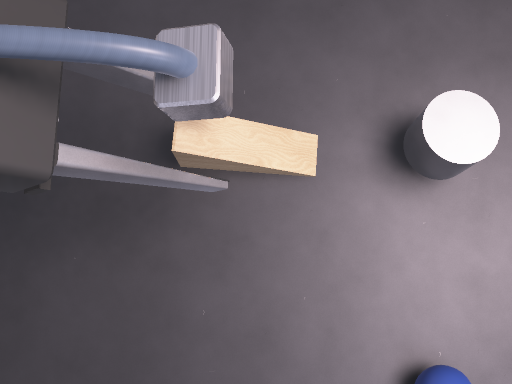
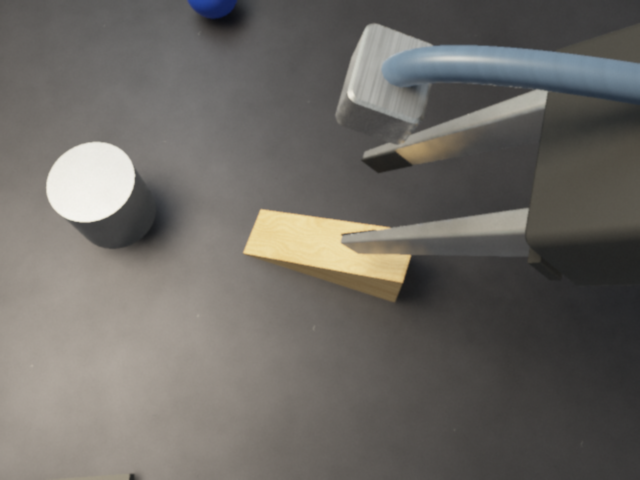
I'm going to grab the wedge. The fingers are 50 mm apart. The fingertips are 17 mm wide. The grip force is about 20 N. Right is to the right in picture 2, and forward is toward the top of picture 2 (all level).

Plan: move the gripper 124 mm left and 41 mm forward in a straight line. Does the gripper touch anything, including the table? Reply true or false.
false
